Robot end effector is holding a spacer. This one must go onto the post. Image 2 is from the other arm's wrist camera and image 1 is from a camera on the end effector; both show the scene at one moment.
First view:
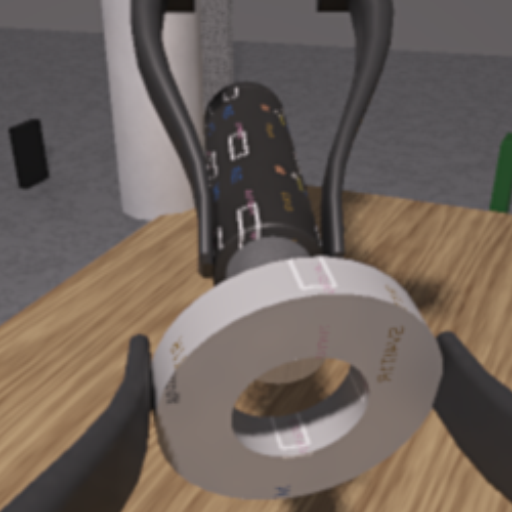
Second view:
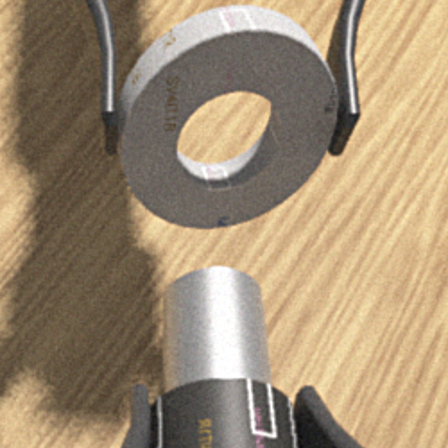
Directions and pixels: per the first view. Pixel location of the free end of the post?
(281, 345)
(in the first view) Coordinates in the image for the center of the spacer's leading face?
(286, 370)
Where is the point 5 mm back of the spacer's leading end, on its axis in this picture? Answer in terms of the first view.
(293, 389)
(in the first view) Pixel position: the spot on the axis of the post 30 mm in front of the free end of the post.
(296, 435)
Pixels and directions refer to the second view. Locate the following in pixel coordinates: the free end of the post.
(211, 300)
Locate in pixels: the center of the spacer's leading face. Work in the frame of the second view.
(229, 143)
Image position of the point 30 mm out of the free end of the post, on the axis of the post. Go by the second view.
(205, 208)
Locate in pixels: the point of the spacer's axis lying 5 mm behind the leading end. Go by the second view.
(224, 130)
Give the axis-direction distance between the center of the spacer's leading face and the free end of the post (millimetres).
32 mm
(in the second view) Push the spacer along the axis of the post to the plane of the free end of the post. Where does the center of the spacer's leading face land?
(239, 245)
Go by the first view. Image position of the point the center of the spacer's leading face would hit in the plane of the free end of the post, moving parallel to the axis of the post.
(270, 278)
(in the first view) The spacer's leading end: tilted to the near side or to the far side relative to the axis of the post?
Near side
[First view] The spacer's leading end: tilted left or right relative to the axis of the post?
Left
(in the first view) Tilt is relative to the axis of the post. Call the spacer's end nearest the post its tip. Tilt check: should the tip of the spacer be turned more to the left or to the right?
right
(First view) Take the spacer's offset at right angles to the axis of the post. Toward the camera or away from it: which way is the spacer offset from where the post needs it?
Toward
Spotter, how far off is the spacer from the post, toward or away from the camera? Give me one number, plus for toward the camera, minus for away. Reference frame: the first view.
+19 mm
